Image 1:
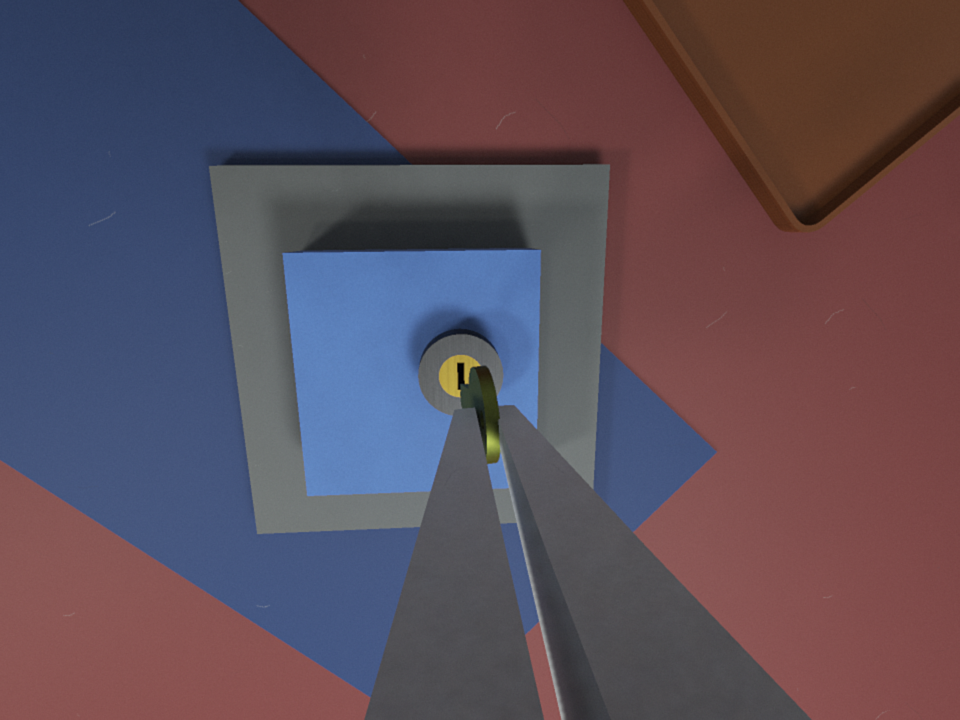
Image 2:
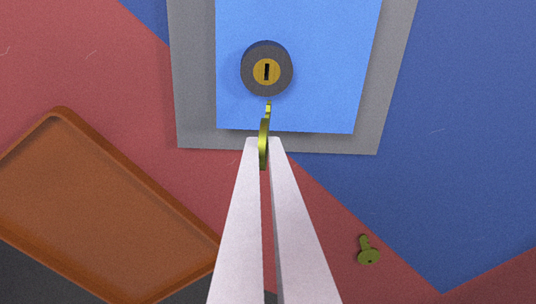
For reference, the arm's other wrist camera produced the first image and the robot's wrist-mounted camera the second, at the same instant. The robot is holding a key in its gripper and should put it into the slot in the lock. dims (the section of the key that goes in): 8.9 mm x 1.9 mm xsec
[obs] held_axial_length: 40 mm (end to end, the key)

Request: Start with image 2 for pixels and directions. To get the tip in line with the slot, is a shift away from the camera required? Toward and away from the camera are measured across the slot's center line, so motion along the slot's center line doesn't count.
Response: no
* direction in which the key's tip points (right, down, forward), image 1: [-0.17, -0.05, 0.98]
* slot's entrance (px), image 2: (266, 72)

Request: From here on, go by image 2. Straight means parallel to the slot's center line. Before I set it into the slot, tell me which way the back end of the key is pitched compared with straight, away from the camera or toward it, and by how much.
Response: Away from the camera by 10°
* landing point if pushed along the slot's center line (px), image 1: (460, 367)
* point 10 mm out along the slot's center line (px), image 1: (462, 384)

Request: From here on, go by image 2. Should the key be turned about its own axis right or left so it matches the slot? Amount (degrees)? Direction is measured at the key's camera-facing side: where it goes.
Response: right, 3°
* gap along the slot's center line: 33.6 mm
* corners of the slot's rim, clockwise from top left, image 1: (457, 362), (464, 362), (464, 389), (457, 389)
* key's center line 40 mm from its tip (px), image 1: (493, 422)
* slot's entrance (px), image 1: (460, 376)
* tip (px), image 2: (269, 102)
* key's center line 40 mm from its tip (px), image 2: (261, 162)
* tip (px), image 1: (463, 399)
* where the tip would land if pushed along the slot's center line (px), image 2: (266, 77)

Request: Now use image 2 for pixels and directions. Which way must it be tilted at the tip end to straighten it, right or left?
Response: left
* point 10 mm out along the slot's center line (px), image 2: (267, 78)
